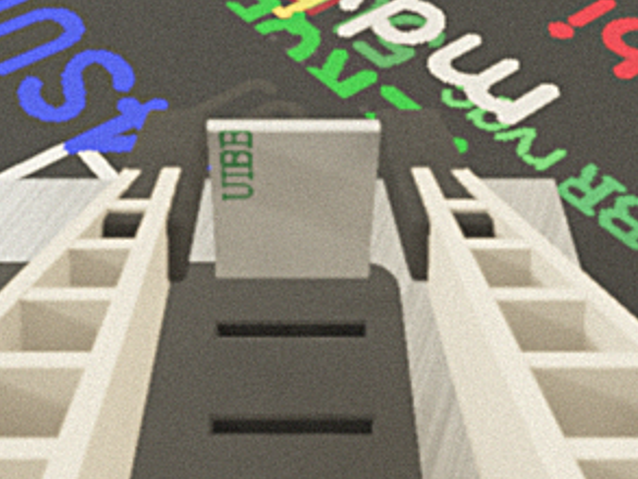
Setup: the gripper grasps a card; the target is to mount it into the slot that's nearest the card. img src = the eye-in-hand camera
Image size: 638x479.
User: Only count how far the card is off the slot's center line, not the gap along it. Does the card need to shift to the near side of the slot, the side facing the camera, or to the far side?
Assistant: near
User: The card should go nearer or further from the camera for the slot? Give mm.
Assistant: Nearer, 2.0 mm.
